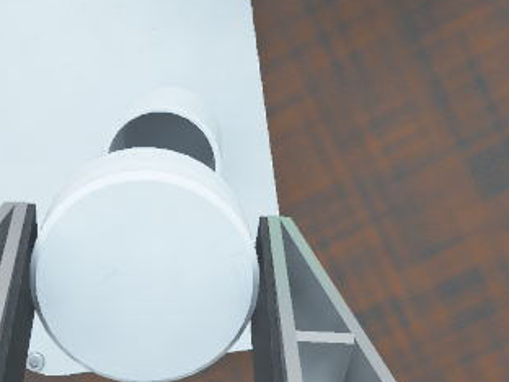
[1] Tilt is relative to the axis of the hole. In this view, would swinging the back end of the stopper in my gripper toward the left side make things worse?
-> No

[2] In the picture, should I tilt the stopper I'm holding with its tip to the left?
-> No

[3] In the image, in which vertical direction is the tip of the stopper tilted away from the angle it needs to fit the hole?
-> Up
